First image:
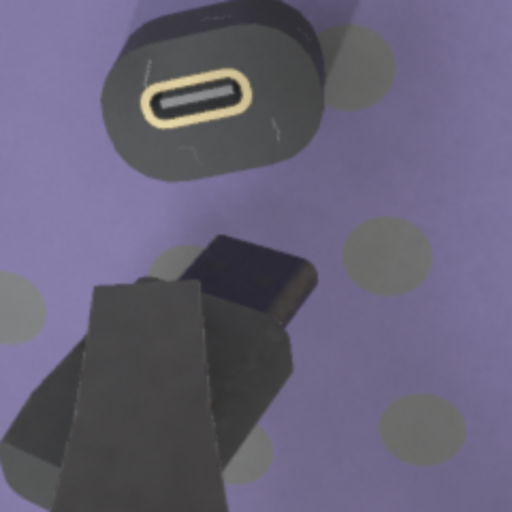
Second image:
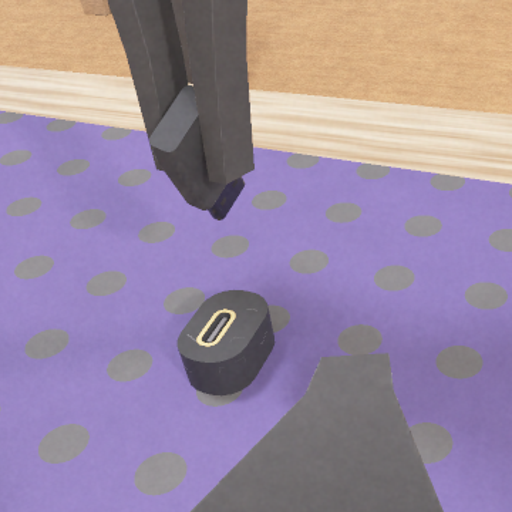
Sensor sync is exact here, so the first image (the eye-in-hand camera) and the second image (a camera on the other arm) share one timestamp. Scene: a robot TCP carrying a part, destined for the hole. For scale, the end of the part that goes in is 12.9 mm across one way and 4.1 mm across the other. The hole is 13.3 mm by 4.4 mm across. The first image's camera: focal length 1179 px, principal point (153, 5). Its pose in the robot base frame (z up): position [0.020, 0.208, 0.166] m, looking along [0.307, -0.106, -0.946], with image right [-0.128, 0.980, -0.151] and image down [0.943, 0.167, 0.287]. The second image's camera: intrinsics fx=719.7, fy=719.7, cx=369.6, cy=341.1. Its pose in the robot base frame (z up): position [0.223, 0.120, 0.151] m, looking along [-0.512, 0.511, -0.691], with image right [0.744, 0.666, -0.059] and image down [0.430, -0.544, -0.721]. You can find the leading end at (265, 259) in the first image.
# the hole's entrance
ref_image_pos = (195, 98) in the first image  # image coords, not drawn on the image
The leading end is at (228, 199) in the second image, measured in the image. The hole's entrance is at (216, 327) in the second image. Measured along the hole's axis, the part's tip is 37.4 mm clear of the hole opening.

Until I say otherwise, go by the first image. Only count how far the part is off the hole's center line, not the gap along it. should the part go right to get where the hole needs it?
no

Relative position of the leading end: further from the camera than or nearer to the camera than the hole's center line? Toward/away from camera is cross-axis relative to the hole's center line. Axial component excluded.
further

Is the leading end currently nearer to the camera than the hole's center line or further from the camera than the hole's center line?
further

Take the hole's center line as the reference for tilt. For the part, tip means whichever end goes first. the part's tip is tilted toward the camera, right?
yes

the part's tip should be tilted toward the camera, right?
no

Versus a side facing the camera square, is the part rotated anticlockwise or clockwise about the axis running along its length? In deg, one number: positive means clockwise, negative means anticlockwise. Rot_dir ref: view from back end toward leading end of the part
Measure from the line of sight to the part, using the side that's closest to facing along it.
-34

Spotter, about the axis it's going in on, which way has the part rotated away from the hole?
Clockwise

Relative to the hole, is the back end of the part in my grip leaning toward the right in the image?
No

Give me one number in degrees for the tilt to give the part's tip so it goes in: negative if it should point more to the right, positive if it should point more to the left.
+22°

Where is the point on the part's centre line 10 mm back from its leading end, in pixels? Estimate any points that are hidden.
(218, 317)

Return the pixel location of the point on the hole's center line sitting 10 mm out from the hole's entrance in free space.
(186, 126)

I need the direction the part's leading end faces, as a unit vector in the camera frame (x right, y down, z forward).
[0.55, -0.44, 0.71]

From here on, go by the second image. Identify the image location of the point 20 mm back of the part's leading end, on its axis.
(202, 157)

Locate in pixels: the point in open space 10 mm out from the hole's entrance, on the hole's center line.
(209, 301)

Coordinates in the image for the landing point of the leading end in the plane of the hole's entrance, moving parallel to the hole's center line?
(253, 307)

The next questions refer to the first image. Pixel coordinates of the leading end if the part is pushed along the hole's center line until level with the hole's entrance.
(282, 127)

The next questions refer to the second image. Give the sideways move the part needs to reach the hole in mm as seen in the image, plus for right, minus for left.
-11.6 mm

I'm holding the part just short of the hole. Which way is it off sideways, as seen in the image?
Right.
